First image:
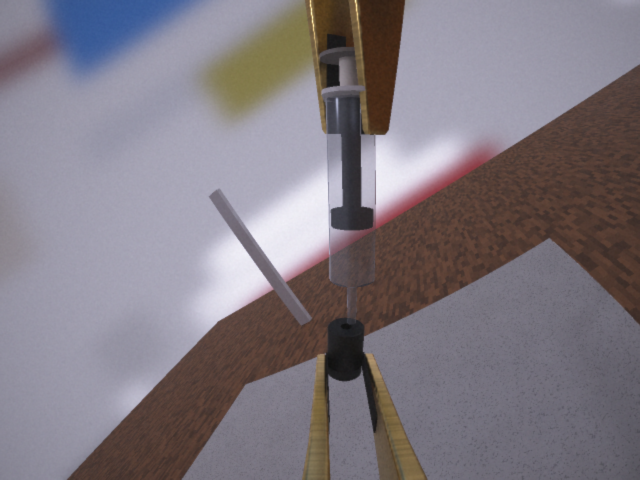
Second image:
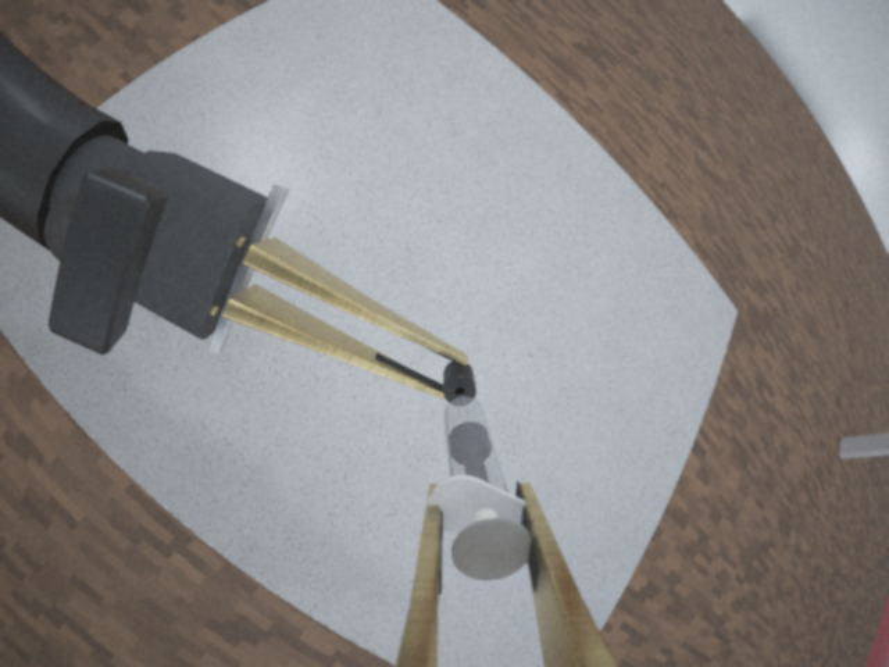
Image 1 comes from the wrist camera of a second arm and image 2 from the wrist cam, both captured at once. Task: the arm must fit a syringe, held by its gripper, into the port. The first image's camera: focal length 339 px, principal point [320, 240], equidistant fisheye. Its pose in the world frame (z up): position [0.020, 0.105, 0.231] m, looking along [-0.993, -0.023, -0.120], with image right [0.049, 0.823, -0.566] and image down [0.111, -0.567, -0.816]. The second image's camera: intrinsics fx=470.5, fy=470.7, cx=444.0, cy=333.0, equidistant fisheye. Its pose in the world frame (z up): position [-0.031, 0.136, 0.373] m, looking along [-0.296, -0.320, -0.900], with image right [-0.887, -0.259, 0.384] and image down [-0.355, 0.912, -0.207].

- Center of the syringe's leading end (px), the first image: [351, 322]
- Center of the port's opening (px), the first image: [346, 326]
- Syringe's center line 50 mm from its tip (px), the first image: [351, 200]
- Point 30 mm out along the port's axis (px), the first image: [348, 257]
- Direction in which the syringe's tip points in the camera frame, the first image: [0.03, 0.97, 0.26]
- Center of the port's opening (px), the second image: [459, 391]
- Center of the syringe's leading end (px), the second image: [460, 398]
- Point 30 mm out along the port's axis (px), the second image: [462, 420]
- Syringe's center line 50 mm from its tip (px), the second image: [471, 452]
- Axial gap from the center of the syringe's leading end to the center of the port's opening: 1 mm
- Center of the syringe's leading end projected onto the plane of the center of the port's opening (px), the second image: [460, 397]
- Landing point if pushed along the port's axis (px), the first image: [351, 324]
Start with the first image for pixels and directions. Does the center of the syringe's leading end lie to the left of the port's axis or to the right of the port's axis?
Right
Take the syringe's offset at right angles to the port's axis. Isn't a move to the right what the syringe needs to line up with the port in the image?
No
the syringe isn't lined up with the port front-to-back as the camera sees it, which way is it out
back, away from the camera
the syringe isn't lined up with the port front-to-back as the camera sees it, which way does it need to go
forward, toward the camera
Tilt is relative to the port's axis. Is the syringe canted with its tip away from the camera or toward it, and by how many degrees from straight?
Tip toward the camera, 2°
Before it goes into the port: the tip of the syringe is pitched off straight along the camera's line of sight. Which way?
Toward the lens
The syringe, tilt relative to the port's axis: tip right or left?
Right
